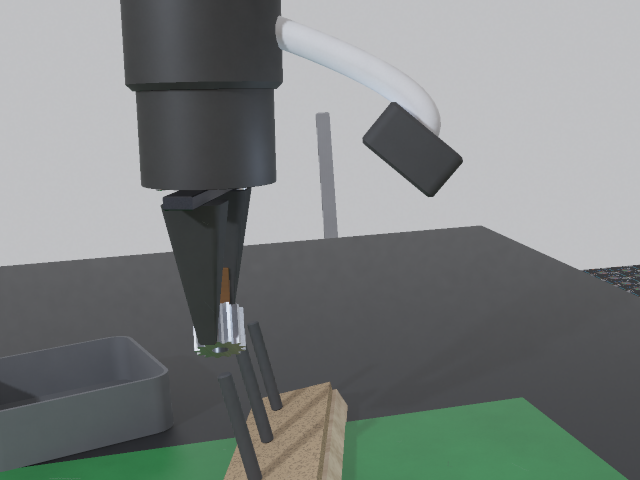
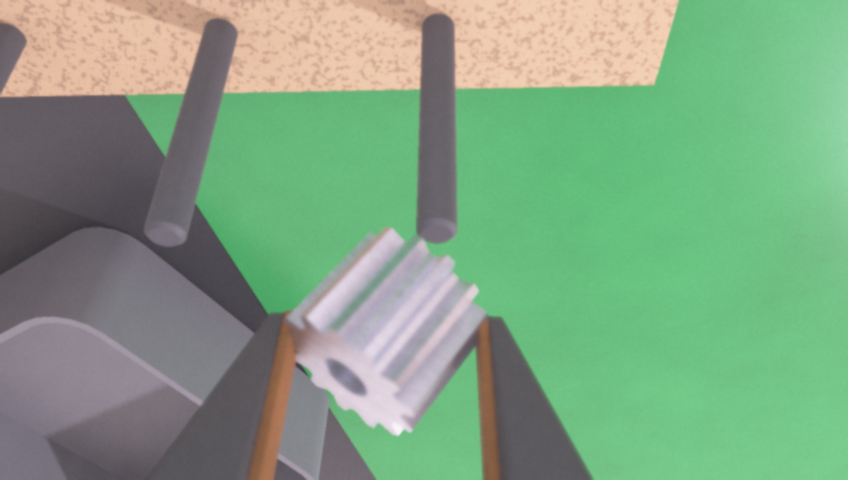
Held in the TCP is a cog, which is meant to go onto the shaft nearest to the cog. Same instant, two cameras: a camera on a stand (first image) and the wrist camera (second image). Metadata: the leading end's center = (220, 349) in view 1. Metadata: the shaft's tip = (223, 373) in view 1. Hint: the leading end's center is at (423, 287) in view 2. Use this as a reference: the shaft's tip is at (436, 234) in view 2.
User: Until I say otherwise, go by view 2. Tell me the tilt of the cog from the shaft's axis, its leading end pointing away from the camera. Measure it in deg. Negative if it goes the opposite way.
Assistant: +4
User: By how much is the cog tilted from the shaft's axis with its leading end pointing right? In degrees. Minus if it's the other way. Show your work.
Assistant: Leading end at (423, 287)
20 mm back along its center line: (347, 375)
If it were straight, that would be at (420, 400)
The difference has a component of 74.0 px left
At about 6.62 px/mm, that's 74.0 / 6.62 = 11.2 mm
Its back end leans asin(11.2 / 20) = 34° that way, so its leading end points right
Answer: +34
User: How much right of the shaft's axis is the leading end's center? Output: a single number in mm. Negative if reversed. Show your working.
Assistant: Leading end at (423, 287), shaft at (436, 234)
Gap along the axis ≈ 11.6 mm
Pushed straight on, it lands at (424, 230)
Its miss has a component of 12.4 px left
Scale that way ≈ 5.67 px/mm
Offset = 12.4 / 5.67 = 2.2 mm
Answer: -2.2
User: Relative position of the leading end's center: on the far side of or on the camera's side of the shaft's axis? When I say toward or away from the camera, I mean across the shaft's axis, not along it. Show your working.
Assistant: View 2: leading end at (423, 287), shaft at (436, 234)
View 1: leading end at (220, 349), shaft at (223, 373)
Let g be the gap along the axis, d the offset away from view 2's camera, and s the offset to the right in view 2
s ≈ -2.2 mm
In view 2 it looks 8.8 mm out along the axis: 0.81 g + 0.59 d + 0.01 s = 8.8
In view 1 it looks 1.7 mm across the axis (right is positive): -0.95 d - 0.3 s = 1.7
Solving: g = 11.7 mm, d = -1.1 mm
Answer: Camera's side
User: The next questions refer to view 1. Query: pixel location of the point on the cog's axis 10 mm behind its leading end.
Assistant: (219, 330)
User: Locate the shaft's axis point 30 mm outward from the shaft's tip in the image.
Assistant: (206, 316)
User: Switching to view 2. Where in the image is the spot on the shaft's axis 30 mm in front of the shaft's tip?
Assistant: (435, 393)
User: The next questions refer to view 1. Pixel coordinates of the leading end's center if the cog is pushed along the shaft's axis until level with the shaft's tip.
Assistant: (227, 371)
